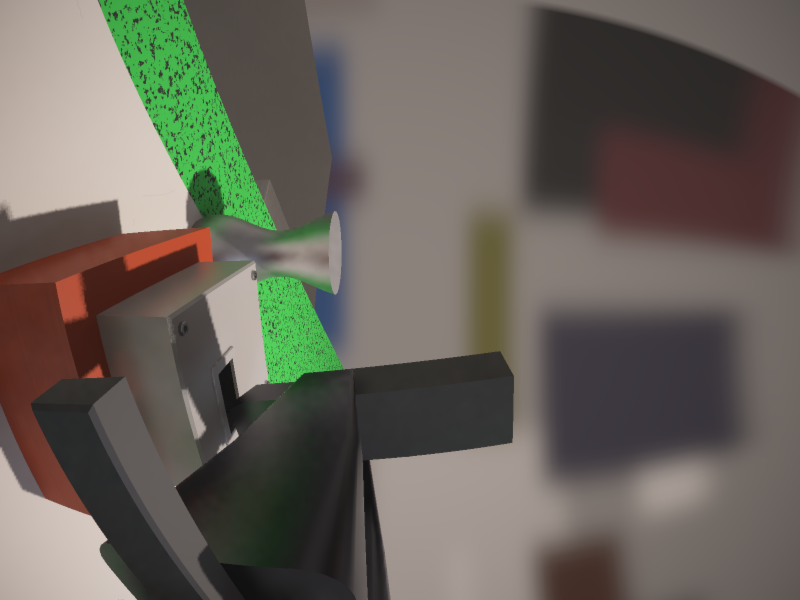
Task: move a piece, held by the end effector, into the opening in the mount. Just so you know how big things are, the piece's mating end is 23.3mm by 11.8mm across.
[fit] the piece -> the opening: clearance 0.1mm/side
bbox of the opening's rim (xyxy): [219, 361, 241, 431]
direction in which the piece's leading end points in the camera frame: [-0.99, 0.12, 0.05]
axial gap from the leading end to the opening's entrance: 3.8 mm
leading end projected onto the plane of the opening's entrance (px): (229, 420)
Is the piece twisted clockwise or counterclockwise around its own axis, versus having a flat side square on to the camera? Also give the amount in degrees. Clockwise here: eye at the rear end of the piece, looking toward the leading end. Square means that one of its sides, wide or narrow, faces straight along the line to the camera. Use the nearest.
counterclockwise, 33°
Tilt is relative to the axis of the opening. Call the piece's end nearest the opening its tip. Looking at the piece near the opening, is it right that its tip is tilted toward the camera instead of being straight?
No
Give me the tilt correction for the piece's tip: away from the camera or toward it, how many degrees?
Toward the camera, 4°
